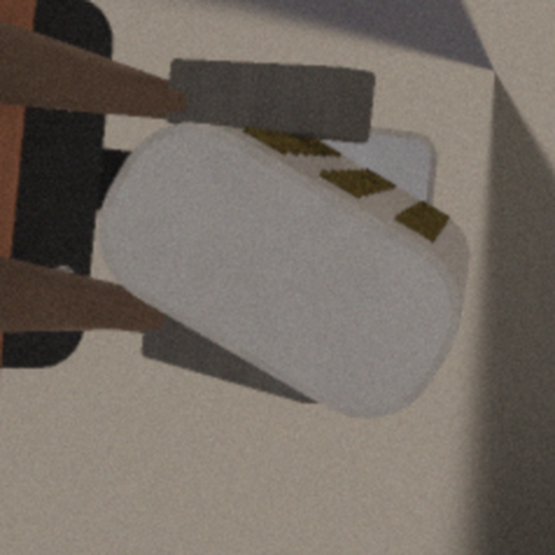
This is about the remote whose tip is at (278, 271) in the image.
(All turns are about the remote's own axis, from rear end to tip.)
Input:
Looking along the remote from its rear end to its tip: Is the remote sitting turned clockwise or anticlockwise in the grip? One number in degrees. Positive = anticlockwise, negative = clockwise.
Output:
24
